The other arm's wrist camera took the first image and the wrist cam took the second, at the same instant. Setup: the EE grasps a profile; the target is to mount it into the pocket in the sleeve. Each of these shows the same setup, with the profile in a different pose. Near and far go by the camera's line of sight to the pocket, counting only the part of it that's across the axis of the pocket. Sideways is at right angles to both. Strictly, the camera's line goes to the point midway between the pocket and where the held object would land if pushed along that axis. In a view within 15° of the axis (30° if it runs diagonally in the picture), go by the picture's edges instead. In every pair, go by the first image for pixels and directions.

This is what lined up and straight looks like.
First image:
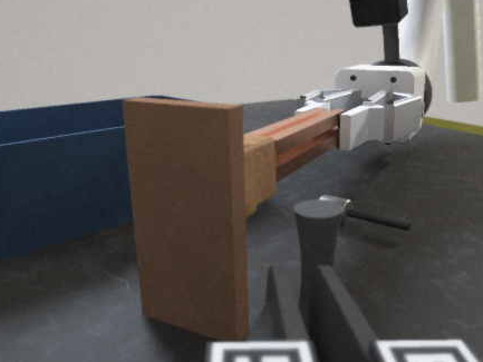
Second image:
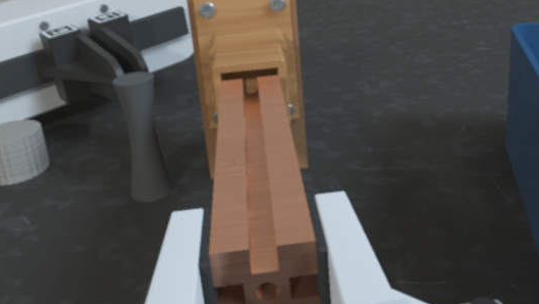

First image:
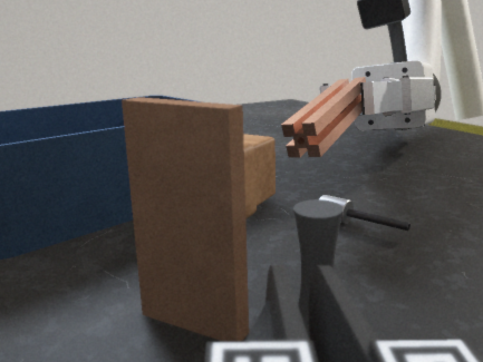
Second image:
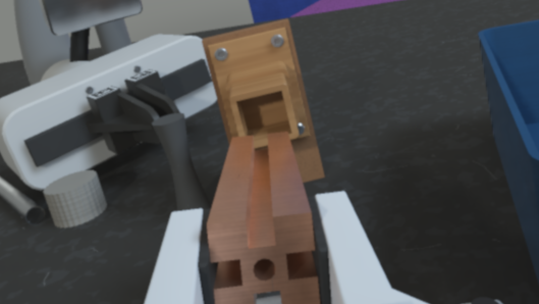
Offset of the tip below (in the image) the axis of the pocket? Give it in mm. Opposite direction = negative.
1.1
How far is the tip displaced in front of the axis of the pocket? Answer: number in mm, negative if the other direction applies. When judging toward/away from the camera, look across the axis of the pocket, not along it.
2.1
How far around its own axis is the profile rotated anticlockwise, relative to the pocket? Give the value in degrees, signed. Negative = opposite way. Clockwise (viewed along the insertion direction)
-8
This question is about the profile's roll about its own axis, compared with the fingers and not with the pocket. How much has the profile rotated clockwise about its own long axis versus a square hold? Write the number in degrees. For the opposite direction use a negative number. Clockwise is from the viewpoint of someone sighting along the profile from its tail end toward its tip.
0
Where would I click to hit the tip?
(300, 140)
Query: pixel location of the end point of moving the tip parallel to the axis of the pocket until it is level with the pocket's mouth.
(254, 163)

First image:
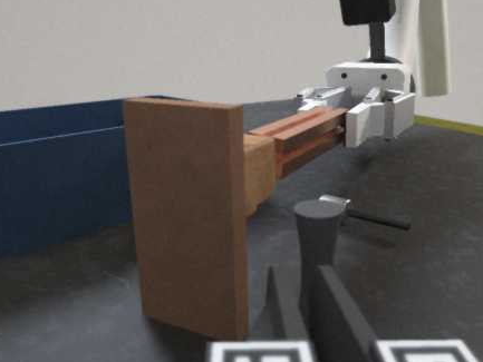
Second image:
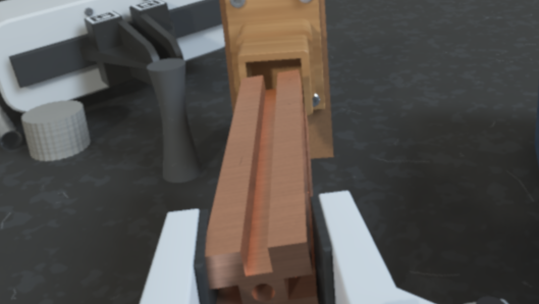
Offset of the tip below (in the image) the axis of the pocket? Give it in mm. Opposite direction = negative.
-0.2
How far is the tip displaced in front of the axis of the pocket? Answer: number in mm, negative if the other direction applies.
-0.2
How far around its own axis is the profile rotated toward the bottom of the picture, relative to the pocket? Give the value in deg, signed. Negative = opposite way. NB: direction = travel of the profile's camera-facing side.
5
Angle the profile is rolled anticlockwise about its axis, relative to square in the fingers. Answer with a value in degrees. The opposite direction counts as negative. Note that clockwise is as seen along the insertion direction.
5
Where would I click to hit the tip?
(264, 155)
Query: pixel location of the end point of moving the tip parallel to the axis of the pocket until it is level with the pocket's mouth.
(249, 163)

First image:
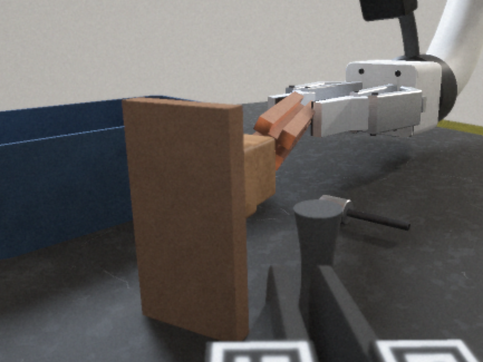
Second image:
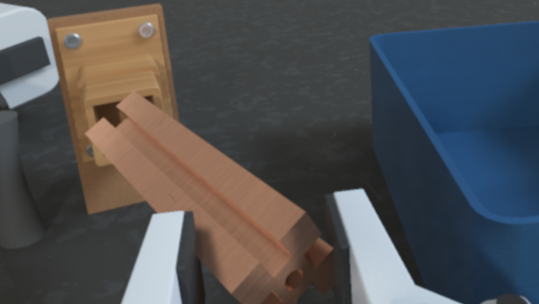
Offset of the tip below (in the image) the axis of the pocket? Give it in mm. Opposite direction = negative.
-4.5
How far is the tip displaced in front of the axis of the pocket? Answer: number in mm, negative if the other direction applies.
2.5
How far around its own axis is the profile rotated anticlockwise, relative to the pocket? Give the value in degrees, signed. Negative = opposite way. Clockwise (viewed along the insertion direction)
29
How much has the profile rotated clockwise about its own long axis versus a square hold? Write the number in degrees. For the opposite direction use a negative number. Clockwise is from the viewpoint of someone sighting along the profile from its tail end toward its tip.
-29
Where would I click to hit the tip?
(268, 143)
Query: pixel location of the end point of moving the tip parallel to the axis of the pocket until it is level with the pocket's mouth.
(249, 152)

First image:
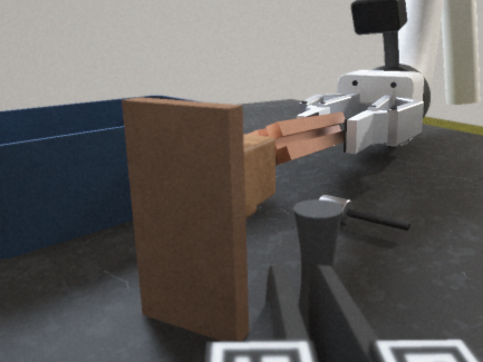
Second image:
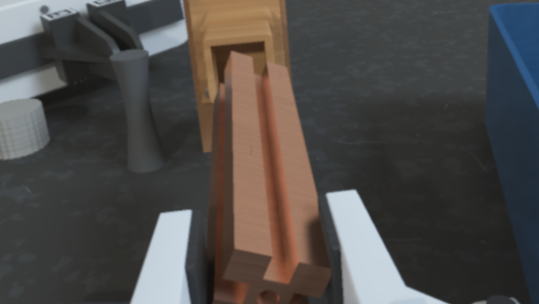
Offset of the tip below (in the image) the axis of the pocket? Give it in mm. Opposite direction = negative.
-3.2
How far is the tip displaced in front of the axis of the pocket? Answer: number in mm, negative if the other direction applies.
-2.1
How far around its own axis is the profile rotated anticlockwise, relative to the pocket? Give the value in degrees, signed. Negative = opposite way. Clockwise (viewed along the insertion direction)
-24
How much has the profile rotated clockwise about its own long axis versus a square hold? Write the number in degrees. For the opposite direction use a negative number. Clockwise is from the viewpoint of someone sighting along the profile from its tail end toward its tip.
24
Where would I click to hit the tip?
(268, 147)
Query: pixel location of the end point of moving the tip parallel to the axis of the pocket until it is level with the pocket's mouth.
(243, 158)

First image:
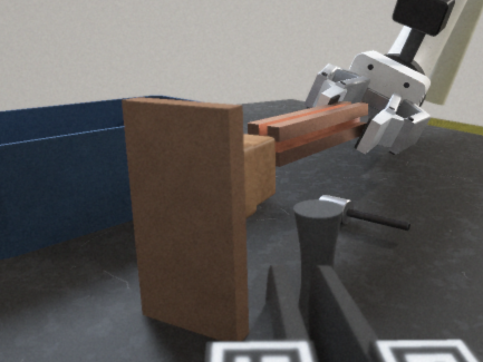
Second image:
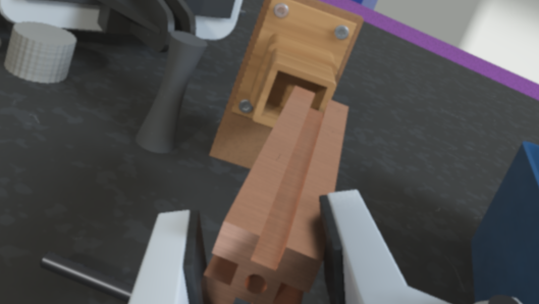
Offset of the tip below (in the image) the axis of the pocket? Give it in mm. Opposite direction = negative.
-5.3
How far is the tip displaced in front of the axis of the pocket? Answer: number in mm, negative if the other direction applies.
-3.2
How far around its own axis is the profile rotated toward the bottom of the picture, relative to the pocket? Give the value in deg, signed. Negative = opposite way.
0
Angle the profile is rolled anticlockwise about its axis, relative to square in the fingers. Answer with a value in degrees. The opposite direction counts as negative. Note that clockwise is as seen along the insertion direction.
-25
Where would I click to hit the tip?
(263, 144)
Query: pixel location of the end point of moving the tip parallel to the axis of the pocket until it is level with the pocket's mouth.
(239, 155)
